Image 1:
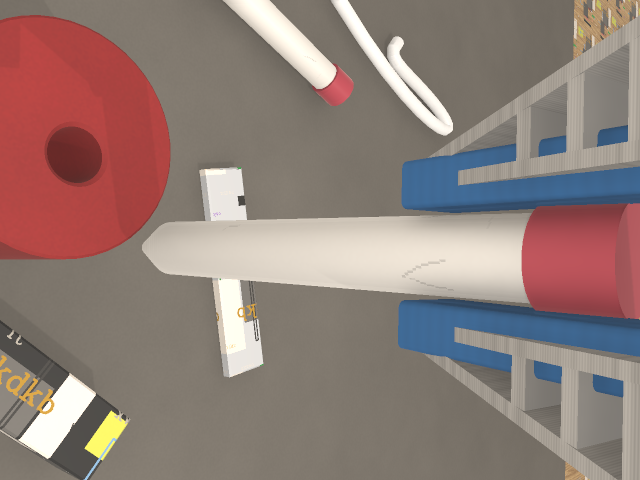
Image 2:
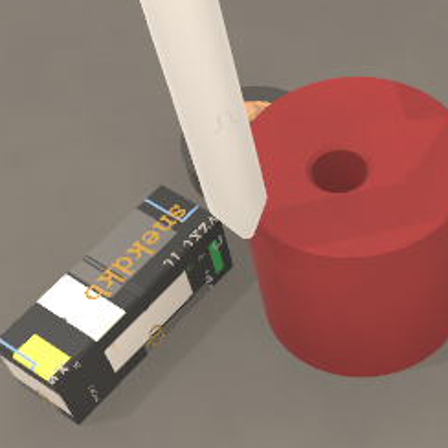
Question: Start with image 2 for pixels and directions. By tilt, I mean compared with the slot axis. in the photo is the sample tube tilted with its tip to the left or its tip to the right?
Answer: right
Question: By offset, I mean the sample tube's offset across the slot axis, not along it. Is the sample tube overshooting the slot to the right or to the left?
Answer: left
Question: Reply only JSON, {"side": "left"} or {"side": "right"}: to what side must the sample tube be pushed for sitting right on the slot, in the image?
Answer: {"side": "right"}
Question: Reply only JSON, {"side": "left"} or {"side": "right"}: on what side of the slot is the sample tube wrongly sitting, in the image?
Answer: {"side": "left"}
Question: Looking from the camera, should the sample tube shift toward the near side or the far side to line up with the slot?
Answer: Far side
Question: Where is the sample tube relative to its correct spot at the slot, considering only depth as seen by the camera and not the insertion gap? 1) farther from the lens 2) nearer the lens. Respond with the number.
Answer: 2
